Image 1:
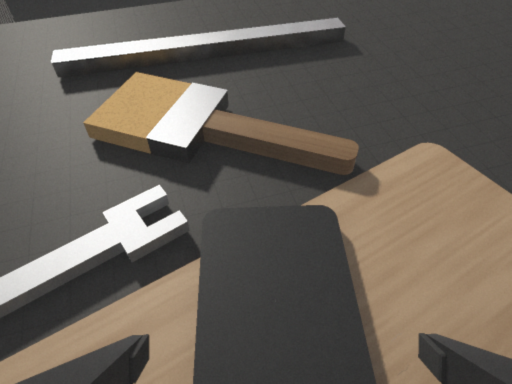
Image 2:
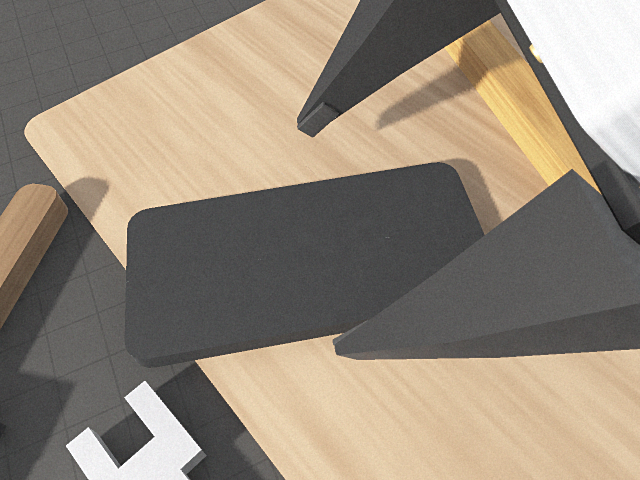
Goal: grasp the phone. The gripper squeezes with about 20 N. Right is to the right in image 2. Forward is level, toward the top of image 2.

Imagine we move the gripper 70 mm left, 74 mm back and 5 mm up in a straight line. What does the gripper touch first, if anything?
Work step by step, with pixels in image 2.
Path of the gripper's tip: [320, 224] to [77, 427]
Height above the table: 24 mm to 29 mm
Nothing is in the way.
Answer: Nothing
